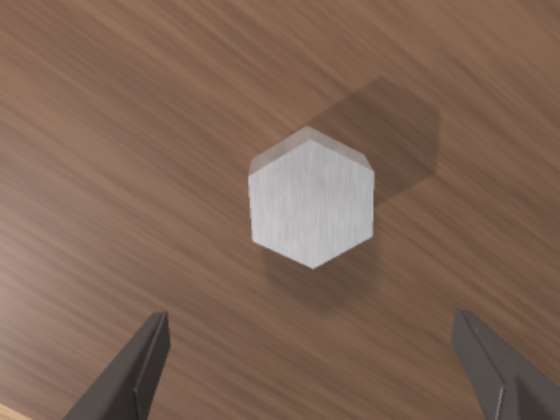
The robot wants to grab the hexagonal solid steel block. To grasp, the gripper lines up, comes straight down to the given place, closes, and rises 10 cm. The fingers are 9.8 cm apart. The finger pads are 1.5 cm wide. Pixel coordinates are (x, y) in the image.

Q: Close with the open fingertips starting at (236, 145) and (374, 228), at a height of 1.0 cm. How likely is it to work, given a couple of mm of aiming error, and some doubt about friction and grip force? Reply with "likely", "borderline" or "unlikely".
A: likely
